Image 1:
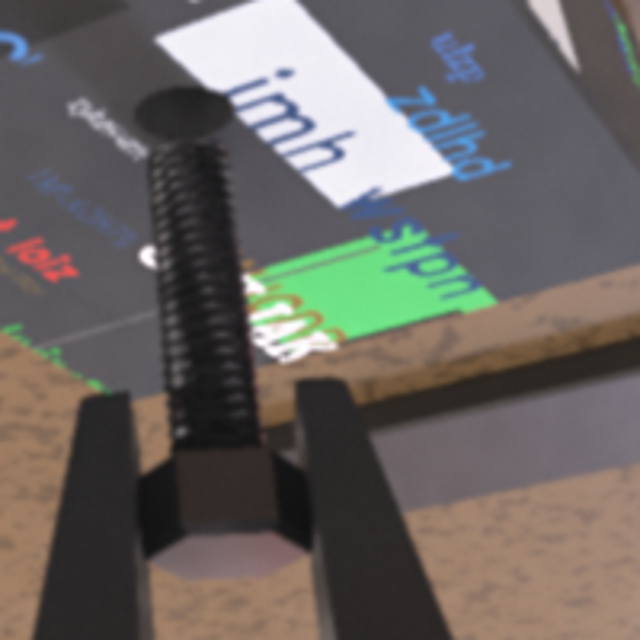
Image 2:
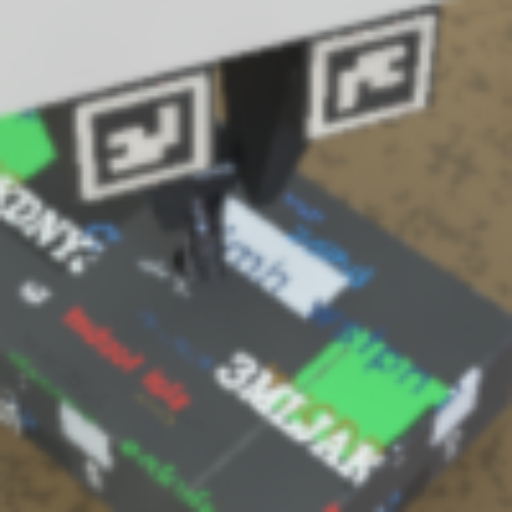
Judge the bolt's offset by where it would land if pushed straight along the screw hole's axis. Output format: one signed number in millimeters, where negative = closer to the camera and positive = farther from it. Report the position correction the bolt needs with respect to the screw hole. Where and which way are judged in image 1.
-3.5
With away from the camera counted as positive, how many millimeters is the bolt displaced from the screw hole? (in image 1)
3.5 mm
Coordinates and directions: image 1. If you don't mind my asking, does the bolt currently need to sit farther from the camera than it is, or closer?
closer
